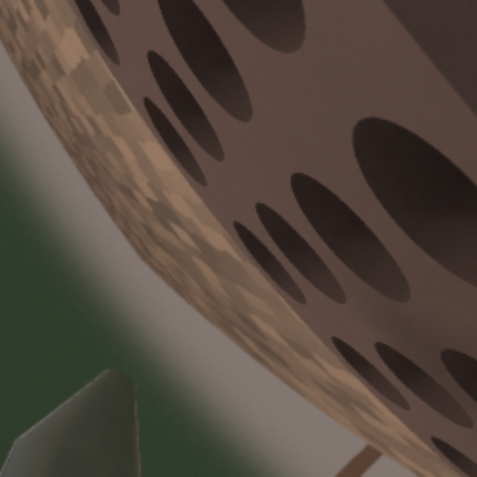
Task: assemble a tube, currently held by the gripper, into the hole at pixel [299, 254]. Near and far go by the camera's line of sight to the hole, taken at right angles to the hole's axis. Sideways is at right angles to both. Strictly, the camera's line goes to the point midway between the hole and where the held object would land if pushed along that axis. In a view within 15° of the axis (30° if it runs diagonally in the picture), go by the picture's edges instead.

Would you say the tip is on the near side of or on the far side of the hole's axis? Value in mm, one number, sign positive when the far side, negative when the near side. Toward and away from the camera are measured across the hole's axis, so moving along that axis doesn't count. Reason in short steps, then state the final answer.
Tip at (120, 378), hole at (299, 254)
Gap along the axis ≈ 34.5 mm
Pushed straight in, it lands at (298, 233)
Its miss has a component of 13.2 px to the near side
Scale that way ≈ 1.32 px/mm
Offset = 13.2 / 1.32 = 10.0 mm
Answer: -10.0
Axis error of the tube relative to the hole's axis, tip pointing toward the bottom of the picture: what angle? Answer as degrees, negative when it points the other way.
-23
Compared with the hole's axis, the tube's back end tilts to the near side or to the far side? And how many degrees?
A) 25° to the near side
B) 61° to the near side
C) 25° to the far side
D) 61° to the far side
A
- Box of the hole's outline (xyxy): [255, 202, 346, 303]
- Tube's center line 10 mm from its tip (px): (94, 438)
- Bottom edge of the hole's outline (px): (344, 304)
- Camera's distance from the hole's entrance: 12.6 cm
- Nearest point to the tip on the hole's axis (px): (137, 389)
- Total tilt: 34°
